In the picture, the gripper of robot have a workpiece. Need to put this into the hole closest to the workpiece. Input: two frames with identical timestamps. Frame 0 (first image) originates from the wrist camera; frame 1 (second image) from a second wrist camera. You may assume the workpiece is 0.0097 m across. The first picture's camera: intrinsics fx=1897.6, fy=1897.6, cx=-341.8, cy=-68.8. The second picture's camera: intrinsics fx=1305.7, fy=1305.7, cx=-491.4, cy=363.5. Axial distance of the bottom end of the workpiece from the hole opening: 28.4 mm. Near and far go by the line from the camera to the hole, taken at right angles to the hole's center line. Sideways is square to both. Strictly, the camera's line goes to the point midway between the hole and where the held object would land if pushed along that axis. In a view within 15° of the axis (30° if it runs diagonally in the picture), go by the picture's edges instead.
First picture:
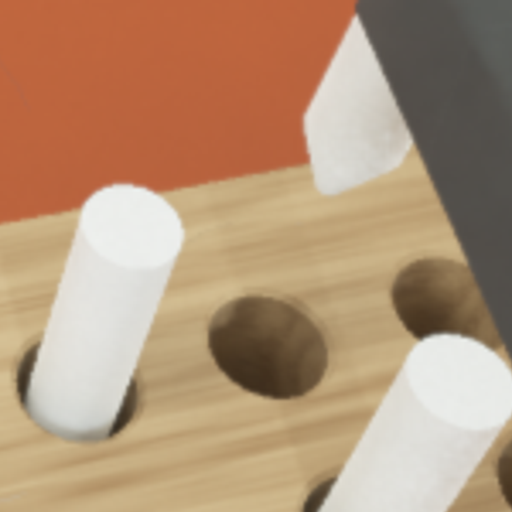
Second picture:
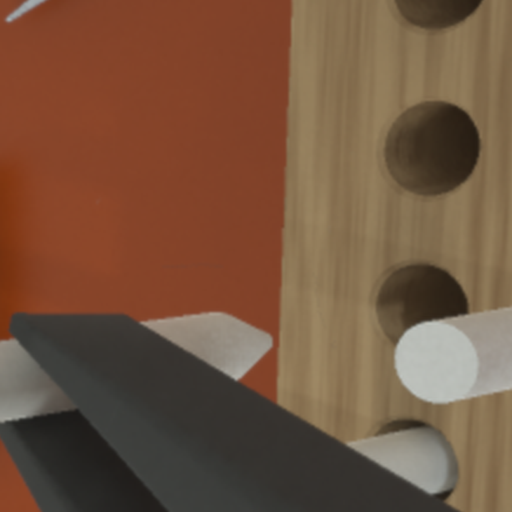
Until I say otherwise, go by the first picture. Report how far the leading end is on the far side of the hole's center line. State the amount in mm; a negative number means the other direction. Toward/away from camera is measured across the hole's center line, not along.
0.0
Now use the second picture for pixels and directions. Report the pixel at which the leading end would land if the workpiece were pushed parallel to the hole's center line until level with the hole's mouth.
(410, 315)
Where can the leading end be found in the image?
(264, 341)
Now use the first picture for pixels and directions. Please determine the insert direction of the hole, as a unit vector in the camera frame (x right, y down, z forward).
[-0.02, 0.69, 0.73]
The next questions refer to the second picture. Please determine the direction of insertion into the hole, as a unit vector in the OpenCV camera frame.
[0.93, -0.14, 0.34]
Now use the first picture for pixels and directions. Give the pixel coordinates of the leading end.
(327, 185)
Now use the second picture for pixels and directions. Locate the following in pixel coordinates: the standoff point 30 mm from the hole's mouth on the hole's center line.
(262, 337)
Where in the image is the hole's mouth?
(417, 310)
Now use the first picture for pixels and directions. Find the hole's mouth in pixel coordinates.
(269, 342)
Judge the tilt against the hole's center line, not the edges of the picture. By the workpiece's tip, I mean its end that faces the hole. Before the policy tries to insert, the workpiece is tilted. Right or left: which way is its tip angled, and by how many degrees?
Left, 2 degrees
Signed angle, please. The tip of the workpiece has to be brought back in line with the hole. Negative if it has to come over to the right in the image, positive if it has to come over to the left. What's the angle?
-2°
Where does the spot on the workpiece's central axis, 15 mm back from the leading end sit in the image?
(376, 94)
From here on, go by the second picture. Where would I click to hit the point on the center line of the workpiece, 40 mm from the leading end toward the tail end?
(36, 375)
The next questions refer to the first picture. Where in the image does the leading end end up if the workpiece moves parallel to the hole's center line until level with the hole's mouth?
(257, 337)
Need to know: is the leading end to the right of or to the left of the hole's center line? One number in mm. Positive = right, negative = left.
-1.3
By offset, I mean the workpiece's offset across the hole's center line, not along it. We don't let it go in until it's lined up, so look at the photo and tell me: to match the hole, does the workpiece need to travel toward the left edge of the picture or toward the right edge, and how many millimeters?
Toward the right edge, 1.3 mm
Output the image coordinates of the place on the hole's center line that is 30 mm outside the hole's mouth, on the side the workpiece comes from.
(344, 181)
